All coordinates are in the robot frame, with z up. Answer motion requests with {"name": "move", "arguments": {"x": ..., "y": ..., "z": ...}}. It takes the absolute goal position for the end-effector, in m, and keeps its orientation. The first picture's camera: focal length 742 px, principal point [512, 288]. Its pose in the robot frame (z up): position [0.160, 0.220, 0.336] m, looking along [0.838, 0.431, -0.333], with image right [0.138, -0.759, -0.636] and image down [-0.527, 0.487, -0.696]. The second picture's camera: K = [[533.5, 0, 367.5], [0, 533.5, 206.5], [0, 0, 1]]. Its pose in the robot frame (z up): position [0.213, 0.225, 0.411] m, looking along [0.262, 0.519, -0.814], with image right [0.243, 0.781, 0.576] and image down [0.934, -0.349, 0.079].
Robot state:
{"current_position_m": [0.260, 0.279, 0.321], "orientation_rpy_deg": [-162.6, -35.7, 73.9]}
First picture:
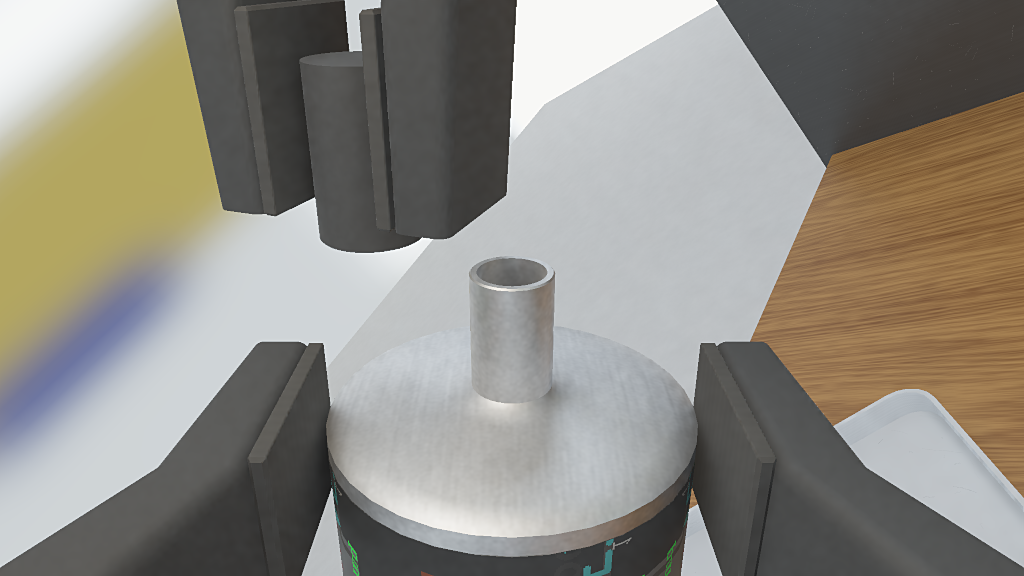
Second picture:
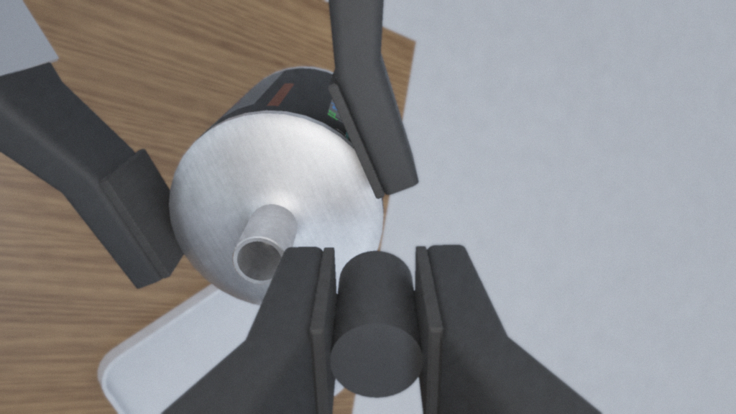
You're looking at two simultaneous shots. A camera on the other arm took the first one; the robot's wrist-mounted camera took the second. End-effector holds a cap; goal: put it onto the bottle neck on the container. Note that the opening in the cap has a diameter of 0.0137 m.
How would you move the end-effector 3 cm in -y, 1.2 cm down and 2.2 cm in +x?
{"name": "move", "arguments": {"x": 0.282, "y": 0.249, "z": 0.309}}
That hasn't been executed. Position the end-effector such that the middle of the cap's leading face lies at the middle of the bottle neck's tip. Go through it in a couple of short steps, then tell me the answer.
Now at [0.260, 0.279, 0.321]
Move by [-0.011, -0.019, -0.014]
x: 0.260 - 0.011 = 0.249
y: 0.279 - 0.019 = 0.260
z: 0.321 - 0.014 = 0.307
Final answer: {"name": "move", "arguments": {"x": 0.249, "y": 0.260, "z": 0.307}}
